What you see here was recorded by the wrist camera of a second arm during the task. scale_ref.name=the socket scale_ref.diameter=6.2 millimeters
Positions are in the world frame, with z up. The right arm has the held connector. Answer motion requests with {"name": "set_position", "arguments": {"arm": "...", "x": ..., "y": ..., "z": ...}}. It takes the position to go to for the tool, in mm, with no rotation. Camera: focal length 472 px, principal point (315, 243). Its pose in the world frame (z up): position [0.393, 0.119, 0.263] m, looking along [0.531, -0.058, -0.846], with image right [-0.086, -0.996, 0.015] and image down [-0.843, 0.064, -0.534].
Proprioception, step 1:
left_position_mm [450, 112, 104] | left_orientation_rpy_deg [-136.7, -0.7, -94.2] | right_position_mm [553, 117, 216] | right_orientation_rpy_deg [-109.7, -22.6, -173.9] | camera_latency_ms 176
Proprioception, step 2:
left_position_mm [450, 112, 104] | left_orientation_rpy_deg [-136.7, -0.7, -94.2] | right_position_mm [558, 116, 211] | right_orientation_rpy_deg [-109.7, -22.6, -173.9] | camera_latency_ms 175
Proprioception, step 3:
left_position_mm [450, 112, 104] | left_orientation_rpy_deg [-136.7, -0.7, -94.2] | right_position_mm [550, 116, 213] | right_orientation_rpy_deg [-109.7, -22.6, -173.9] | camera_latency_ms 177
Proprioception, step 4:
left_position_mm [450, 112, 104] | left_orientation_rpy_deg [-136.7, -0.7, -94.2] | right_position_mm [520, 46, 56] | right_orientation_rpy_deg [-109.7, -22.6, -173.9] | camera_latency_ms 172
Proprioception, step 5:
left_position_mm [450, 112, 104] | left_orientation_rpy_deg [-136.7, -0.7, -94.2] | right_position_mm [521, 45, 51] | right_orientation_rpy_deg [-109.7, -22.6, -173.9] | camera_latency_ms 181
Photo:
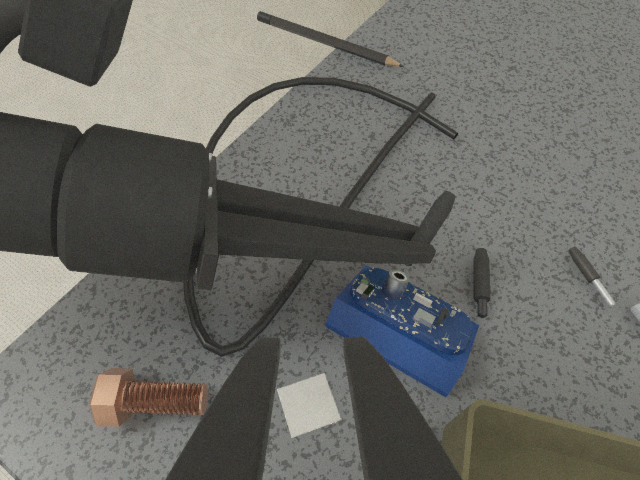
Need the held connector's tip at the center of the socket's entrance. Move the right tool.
{"name": "set_position", "arguments": {"arm": "right", "x": 518, "y": 48, "z": 44}}
